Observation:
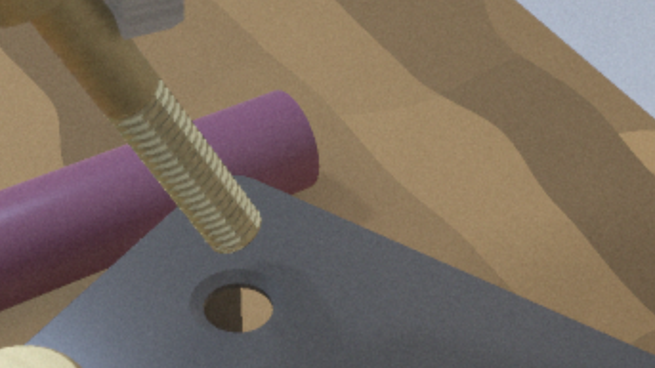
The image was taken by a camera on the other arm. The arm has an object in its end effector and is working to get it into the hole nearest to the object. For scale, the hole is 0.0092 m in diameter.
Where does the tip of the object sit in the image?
[236, 231]
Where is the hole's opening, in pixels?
[237, 302]
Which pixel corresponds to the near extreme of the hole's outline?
[238, 327]
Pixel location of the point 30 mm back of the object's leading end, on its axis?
[109, 66]
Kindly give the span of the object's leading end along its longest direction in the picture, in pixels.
58 px
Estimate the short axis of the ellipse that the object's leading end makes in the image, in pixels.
37 px
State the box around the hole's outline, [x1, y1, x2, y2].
[202, 278, 272, 327]
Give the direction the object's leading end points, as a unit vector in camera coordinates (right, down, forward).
[0.42, 0.51, 0.75]
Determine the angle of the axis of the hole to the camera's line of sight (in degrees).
45 degrees
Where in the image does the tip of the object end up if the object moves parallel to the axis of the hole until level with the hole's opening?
[237, 267]
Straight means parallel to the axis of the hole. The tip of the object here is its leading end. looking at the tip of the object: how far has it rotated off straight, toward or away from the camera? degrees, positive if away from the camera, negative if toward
+4°
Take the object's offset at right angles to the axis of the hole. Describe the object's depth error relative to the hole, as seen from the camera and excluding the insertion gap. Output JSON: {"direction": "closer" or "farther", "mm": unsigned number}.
{"direction": "farther", "mm": 6.6}
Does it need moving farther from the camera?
No.
